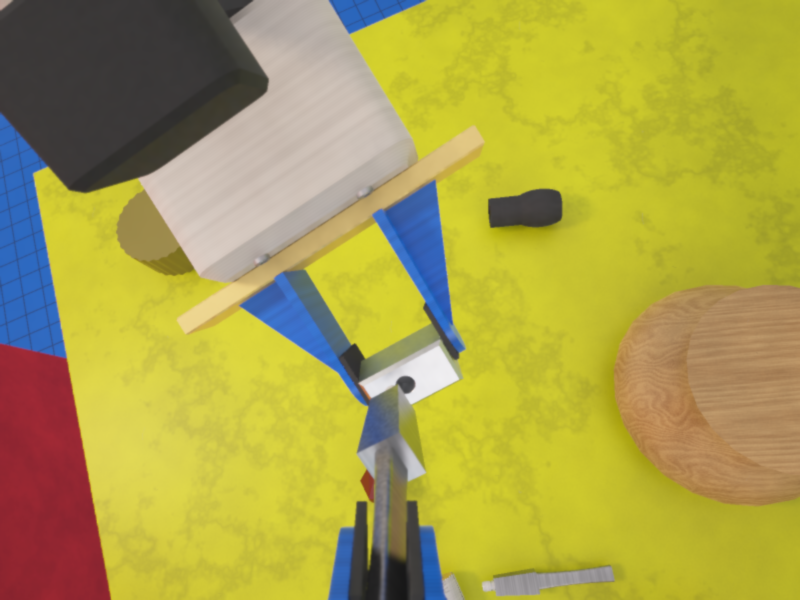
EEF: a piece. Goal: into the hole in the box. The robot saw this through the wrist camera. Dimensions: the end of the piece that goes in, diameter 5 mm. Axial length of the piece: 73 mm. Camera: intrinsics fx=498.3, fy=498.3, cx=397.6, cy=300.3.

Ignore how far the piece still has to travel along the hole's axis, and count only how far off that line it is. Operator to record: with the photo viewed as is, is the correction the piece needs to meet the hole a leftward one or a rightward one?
Rightward
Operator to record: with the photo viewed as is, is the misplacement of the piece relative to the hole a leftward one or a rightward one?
Leftward
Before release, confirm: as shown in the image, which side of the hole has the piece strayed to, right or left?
Left
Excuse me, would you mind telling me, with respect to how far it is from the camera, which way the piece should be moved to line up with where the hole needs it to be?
Farther from the camera
